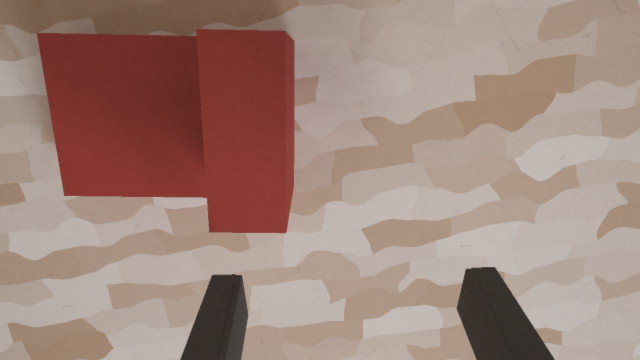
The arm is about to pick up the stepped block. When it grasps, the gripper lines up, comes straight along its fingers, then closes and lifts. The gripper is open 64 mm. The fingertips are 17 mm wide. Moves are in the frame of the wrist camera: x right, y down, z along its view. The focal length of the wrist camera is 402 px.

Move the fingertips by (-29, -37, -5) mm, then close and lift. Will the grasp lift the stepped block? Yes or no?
Yes
